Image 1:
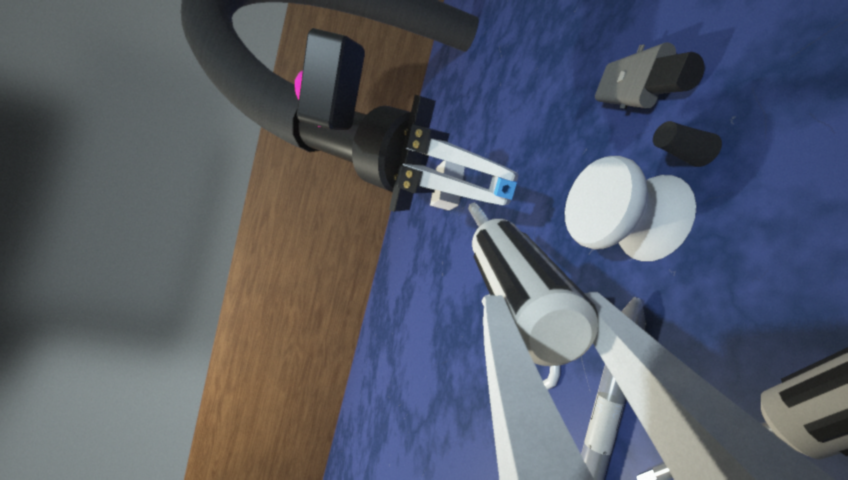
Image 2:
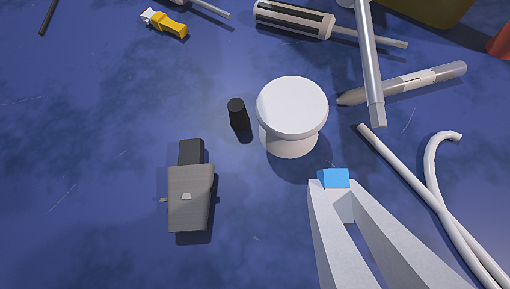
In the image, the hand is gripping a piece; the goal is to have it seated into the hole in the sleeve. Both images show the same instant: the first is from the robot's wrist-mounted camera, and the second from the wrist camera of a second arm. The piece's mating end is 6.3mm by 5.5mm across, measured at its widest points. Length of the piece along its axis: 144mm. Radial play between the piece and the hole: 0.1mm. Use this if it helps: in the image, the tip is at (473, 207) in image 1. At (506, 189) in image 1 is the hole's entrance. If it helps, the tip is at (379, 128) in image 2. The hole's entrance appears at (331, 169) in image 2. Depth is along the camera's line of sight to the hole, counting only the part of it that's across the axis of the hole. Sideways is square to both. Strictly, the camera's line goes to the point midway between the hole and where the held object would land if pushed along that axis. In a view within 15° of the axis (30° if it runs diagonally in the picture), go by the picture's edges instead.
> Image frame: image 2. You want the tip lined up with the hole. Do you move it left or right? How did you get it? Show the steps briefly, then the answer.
Tip at (379, 128), hole at (331, 169)
Gap along the axis ≈ 13.6 mm
Pushed straight in, it lands at (384, 162)
Its miss has a component of 53.1 px right
Scale that way ≈ 2.55 px/mm
Offset = 53.1 / 2.55 = 20.8 mm
Answer: Left
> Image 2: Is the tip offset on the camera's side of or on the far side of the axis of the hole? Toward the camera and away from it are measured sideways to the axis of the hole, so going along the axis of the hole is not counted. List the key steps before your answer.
Image 2: tip at (379, 128), hole at (331, 169)
Image 1: tip at (473, 207), hole at (506, 189)
Let g be the gap along the axis, d the offset away from image 2's camera, and s the offset to the right in image 2
s ≈ 20.8 mm
In image 2 it looks 15.2 mm out along the axis: 0.99 g - 0.12 d + 0.01 s = 15.2
In image 1 it looks -9.1 mm out along the axis: 0.29 g + 0.96 d - 0.03 s = -9.1
Solving: g = 13.6 mm, d = -12.9 mm
Answer: Camera's side
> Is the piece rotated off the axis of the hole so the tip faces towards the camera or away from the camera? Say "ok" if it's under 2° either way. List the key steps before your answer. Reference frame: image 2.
Tip at (379, 128)
50 mm back along its center line: (364, 22)
If it were straight, that would be at (363, 22)
The difference has a component of 0.2 px away from the camera
At about 1.52 px/mm, that's 0.2 / 1.52 = 0.1 mm
Its tail end leans asin(0.1 / 50) = 0° that way
Answer: ok
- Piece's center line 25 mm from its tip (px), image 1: (480, 217)
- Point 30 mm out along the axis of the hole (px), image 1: (518, 198)
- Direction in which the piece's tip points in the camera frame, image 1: [-0.03, -0.31, 0.95]
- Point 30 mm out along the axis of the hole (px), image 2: (325, 110)
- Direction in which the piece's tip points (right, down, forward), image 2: [0.01, 0.97, -0.24]
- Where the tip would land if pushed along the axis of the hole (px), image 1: (470, 202)
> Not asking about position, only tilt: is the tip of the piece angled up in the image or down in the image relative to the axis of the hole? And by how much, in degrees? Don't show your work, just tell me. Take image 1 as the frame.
0°
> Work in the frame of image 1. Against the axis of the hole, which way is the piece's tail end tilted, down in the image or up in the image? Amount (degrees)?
0°
